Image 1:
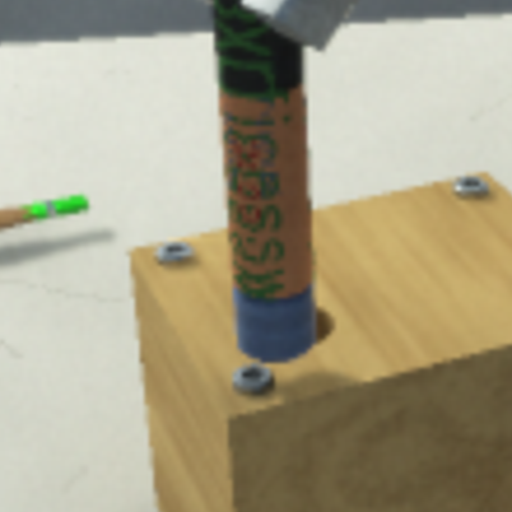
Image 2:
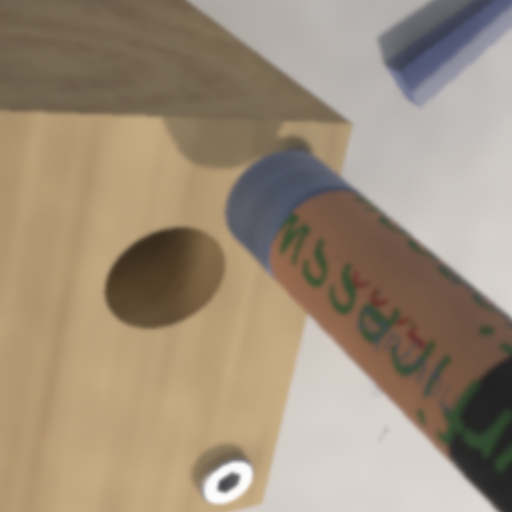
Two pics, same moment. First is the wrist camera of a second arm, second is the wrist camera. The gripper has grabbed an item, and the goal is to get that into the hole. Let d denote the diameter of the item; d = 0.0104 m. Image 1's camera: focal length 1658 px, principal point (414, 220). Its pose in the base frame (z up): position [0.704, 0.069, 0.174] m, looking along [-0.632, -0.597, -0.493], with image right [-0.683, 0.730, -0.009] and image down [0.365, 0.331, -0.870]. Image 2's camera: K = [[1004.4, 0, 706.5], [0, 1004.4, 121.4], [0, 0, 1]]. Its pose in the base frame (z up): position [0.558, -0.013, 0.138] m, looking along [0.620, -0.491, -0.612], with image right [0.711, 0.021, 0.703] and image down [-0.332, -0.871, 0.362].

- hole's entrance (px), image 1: (295, 325)
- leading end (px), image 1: (277, 345)
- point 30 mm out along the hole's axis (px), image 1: (285, 130)
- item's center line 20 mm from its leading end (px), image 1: (269, 210)
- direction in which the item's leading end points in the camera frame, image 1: [0.01, 0.87, 0.49]
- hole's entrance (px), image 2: (167, 278)
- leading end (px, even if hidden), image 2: (276, 196)
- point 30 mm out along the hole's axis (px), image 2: (313, 456)
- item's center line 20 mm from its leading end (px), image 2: (383, 295)
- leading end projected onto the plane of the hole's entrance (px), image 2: (254, 176)
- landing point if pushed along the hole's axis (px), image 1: (279, 376)
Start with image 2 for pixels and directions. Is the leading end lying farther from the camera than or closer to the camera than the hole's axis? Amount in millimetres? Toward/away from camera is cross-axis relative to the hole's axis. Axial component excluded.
3 mm closer
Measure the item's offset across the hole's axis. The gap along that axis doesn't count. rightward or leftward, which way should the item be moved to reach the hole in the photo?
leftward
